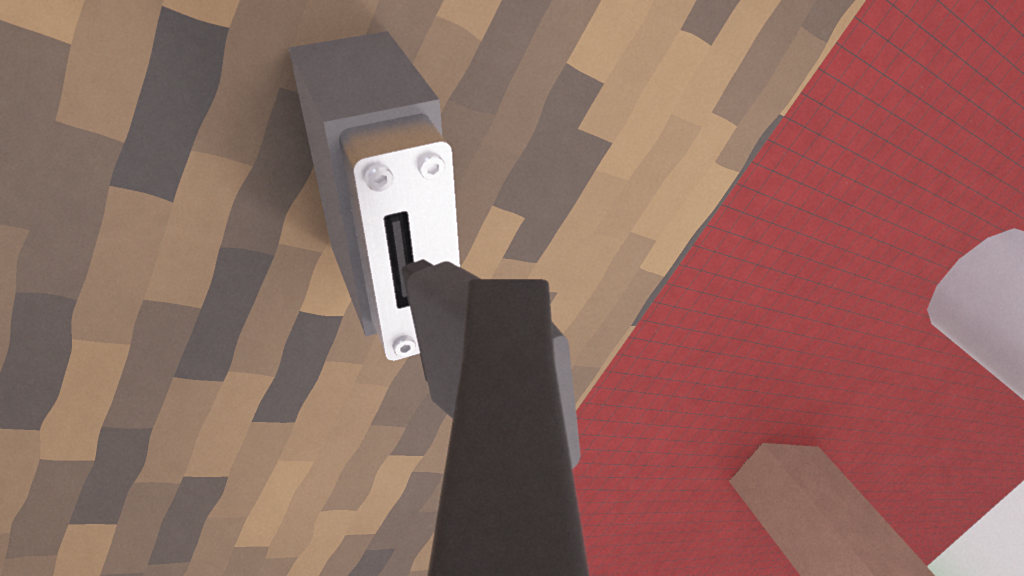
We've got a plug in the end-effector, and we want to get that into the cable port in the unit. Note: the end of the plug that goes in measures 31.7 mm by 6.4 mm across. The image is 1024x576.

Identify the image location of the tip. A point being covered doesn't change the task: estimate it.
(425, 321)
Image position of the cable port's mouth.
(402, 262)
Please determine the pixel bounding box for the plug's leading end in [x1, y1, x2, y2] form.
[400, 256, 447, 382]
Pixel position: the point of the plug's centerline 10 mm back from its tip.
(446, 337)
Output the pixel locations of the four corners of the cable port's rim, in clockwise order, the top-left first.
(382, 215), (408, 209), (419, 303), (396, 310)
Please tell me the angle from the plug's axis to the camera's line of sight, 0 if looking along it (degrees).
37
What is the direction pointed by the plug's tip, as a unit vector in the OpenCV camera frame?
[-0.57, -0.32, 0.76]
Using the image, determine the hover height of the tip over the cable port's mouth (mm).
27
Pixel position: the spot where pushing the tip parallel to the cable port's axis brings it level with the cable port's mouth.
(393, 256)
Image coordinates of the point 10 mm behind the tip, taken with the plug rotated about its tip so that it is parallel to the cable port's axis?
(438, 349)
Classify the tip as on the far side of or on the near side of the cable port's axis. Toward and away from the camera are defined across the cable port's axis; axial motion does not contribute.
near side
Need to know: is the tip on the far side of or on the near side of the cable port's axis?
near side
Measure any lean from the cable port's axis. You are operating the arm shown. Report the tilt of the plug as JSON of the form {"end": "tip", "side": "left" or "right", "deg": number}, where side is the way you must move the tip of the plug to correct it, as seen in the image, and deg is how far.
{"end": "tip", "side": "right", "deg": 17}
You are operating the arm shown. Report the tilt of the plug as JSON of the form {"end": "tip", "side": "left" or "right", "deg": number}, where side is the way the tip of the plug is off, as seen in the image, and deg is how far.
{"end": "tip", "side": "left", "deg": 17}
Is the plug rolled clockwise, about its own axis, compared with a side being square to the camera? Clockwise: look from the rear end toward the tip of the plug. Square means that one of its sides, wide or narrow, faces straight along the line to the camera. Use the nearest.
yes
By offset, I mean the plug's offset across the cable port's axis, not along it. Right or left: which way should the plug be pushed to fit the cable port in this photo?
It should be pushed to the right.
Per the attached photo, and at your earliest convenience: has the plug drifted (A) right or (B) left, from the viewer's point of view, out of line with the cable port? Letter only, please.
B
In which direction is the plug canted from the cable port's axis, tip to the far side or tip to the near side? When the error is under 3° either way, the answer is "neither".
far side
